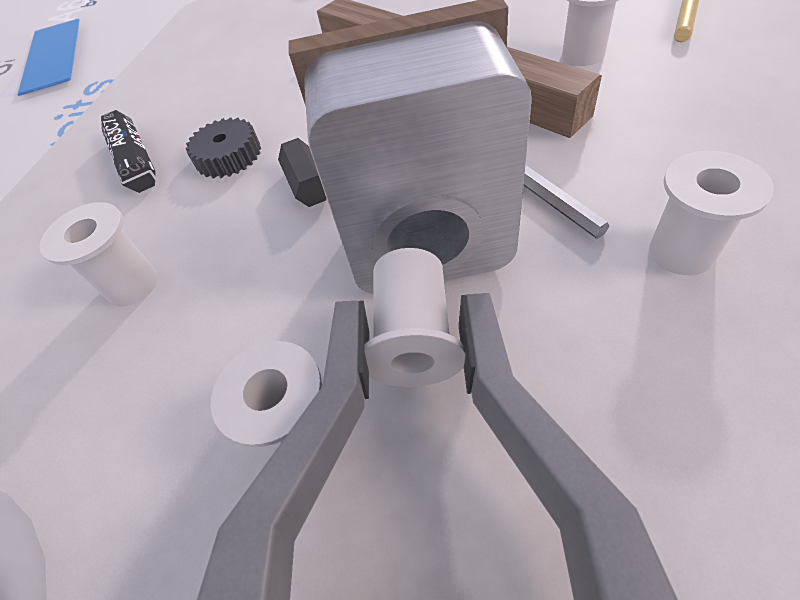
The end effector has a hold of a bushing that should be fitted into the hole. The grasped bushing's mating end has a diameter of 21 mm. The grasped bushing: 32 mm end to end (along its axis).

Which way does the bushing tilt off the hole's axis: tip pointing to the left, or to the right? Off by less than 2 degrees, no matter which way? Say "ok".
Right
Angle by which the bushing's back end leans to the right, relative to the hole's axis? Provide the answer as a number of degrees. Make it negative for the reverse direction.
-7
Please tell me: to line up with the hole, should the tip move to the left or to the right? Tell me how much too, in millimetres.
8.1 mm right
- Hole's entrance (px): (428, 241)
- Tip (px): (408, 271)
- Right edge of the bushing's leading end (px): (442, 266)
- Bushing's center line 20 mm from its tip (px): (410, 326)
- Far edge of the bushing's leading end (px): (413, 291)
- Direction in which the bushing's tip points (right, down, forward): [-0.03, -0.81, 0.59]
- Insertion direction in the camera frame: [-0.15, -0.79, 0.59]
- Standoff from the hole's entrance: 10.0 mm
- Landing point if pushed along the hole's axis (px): (403, 247)
